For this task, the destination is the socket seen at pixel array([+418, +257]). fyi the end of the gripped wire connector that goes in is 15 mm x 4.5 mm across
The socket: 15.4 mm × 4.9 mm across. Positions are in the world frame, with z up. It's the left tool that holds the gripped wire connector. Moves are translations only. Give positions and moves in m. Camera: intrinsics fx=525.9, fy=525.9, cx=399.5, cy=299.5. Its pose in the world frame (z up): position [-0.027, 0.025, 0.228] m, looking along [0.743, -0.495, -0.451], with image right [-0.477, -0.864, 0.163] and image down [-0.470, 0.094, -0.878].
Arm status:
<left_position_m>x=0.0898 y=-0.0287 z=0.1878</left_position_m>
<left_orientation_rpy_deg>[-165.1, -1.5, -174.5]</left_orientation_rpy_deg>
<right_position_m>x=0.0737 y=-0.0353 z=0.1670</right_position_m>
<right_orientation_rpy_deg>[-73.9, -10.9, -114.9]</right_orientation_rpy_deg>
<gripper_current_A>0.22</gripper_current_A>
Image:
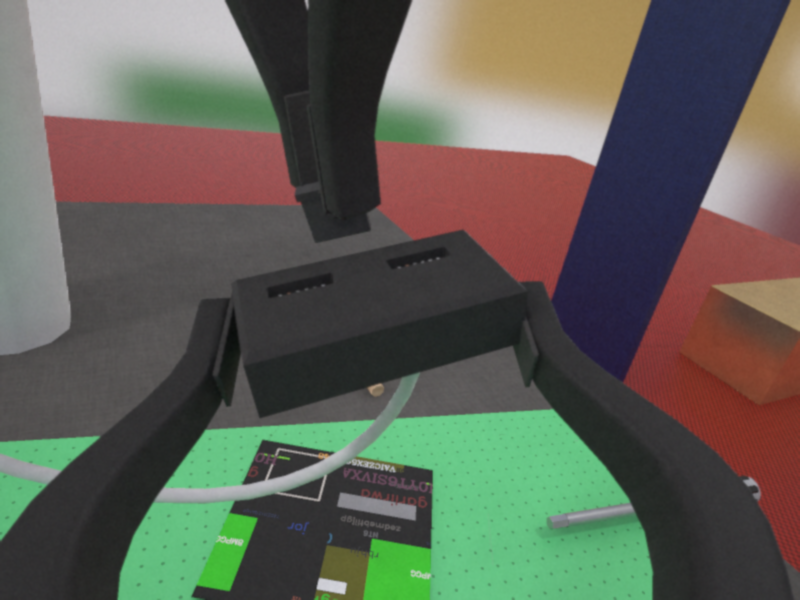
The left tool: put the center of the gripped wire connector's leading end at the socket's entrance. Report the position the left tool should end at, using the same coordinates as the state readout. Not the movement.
x=0.0695 y=-0.0395 z=0.1894

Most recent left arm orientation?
[-165.1, -1.5, -174.5]
